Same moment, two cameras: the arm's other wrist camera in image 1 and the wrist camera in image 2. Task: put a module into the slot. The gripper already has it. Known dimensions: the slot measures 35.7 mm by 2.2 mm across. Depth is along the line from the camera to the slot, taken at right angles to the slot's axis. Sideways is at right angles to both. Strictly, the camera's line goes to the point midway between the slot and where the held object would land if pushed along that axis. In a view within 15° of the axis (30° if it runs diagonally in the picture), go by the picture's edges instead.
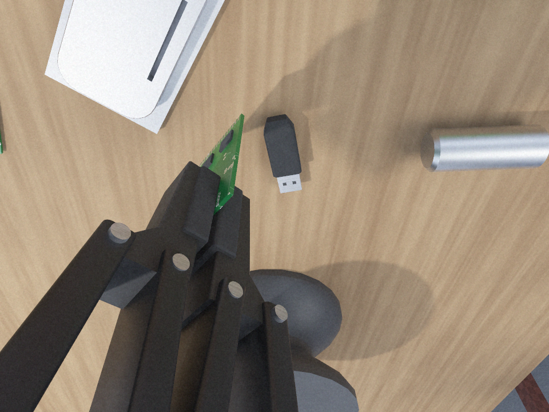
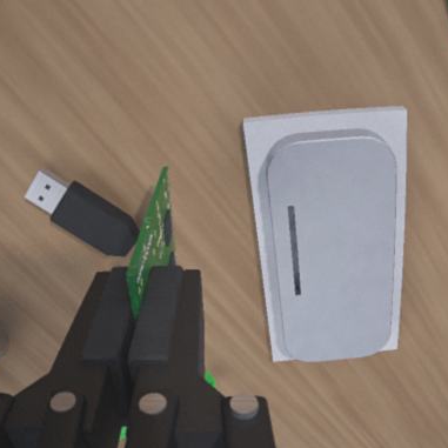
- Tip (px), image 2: [170, 219]
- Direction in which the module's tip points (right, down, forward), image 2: [-0.01, -0.62, 0.79]
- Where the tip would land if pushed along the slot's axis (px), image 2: [173, 205]
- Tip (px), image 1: [219, 143]
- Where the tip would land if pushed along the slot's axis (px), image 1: [221, 133]
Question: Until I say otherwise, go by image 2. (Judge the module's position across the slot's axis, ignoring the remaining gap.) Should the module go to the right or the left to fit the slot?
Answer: It should go to the right.
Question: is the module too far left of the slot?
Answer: yes
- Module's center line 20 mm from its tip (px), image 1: [213, 166]
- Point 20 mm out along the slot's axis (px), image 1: [153, 57]
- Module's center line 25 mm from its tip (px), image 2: [159, 262]
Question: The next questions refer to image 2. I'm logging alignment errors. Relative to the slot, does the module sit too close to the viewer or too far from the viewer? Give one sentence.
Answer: It sits too close to the viewer.
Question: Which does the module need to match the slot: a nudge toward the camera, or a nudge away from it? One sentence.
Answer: It needs a nudge away from the camera.
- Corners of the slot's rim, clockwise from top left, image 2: [287, 206], [294, 205], [301, 295], [295, 295]
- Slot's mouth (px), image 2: [294, 252]
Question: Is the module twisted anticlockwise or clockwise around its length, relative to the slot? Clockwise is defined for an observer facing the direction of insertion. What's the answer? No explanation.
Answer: Clockwise
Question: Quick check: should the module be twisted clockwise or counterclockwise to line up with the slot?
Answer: counterclockwise
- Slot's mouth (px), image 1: [166, 42]
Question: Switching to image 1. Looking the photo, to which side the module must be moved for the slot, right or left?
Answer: Left
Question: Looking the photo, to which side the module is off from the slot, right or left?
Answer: Right
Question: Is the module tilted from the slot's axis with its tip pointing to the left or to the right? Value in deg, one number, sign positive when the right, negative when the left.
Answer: 0
